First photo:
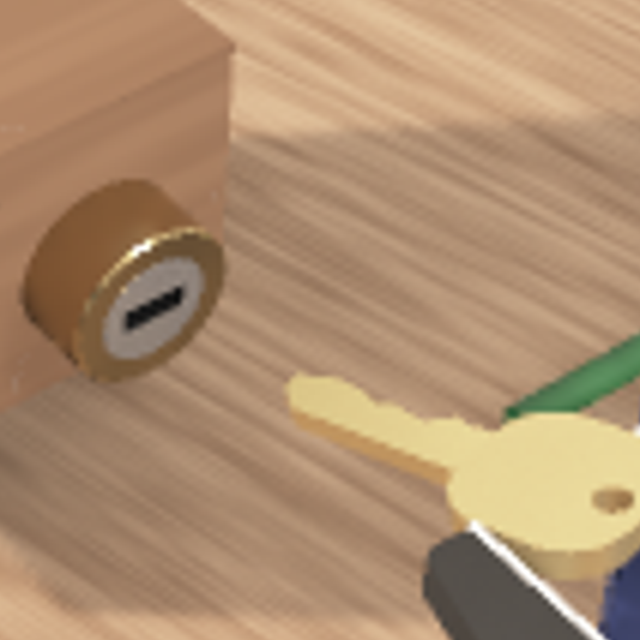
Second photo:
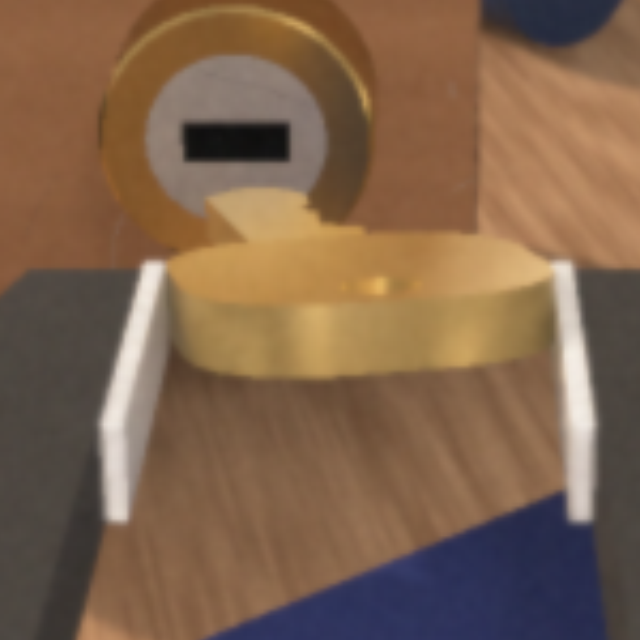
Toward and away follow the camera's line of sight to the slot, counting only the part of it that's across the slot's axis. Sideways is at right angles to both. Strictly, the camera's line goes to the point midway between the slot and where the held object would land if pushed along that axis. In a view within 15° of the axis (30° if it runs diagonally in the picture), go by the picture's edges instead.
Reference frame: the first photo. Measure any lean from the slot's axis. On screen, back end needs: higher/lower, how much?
Lower, 18°
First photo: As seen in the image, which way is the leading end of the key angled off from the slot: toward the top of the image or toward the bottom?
bottom
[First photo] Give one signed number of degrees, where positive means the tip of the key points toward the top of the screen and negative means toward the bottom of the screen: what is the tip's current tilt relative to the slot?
-18
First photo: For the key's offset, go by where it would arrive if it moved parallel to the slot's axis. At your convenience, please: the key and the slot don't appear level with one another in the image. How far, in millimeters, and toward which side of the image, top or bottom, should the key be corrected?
Toward the bottom, 4 mm
